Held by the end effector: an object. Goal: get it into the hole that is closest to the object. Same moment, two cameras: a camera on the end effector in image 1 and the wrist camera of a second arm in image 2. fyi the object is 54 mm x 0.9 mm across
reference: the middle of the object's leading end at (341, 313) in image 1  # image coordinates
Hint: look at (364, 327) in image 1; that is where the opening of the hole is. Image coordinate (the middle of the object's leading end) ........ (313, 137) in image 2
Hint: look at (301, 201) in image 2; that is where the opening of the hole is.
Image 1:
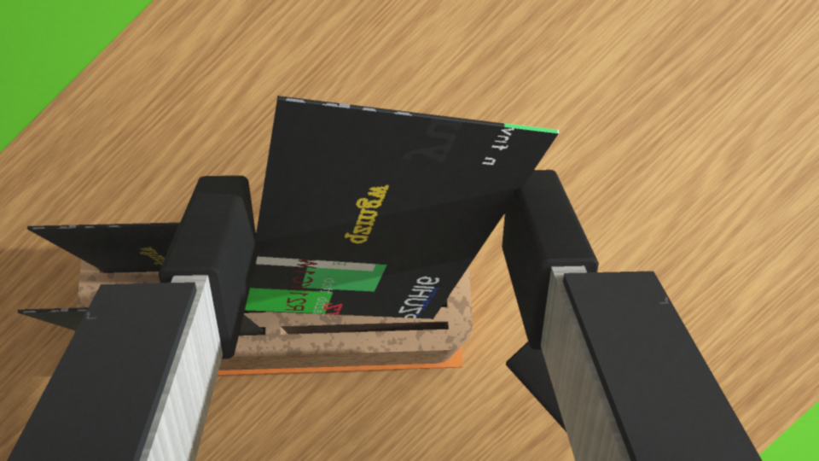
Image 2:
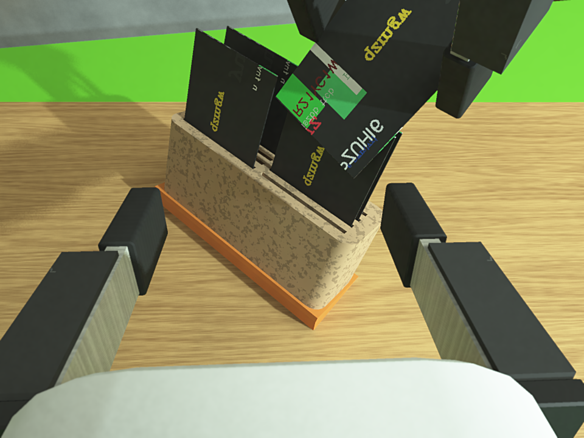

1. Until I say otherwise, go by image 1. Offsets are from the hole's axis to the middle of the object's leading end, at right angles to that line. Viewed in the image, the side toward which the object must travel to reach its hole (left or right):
Right
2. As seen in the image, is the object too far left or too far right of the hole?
Too far left
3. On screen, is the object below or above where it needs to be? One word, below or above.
below
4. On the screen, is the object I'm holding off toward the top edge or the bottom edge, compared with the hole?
bottom
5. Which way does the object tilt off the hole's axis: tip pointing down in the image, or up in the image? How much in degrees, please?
17° down
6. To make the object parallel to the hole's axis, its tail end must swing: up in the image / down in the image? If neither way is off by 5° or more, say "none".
down
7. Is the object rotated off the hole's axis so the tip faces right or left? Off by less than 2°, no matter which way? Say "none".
left
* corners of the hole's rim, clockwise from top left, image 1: (280, 326), (448, 321), (448, 329), (280, 334)
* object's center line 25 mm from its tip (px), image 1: (359, 272)
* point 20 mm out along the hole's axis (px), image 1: (362, 318)
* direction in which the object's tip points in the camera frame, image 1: [-0.26, 0.52, 0.81]
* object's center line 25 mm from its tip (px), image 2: (349, 93)
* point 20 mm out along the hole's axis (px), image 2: (313, 169)
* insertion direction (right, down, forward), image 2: [-0.27, 0.74, 0.62]
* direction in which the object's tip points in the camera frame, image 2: [-0.60, 0.66, 0.46]
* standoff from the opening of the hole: 35.3 mm
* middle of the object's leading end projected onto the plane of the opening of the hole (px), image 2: (292, 196)
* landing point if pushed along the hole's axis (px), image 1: (348, 330)
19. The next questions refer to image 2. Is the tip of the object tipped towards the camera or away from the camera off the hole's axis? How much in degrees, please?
9° towards
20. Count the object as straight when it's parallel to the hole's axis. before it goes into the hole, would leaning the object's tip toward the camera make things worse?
yes
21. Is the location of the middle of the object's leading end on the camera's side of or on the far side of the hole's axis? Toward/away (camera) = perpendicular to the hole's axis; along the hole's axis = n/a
far side
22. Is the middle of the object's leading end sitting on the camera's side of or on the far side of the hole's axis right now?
far side
